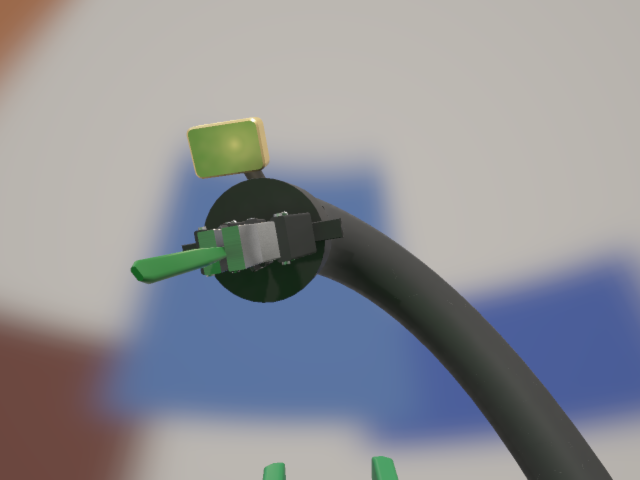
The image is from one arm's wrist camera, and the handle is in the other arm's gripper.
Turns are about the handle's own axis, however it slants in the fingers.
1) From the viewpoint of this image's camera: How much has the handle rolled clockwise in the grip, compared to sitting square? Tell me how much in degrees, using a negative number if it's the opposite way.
-30.0
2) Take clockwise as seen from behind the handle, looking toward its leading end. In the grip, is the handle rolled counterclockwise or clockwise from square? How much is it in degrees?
Clockwise, 30.0°
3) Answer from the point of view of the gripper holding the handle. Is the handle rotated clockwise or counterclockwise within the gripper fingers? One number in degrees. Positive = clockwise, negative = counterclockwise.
+30.0
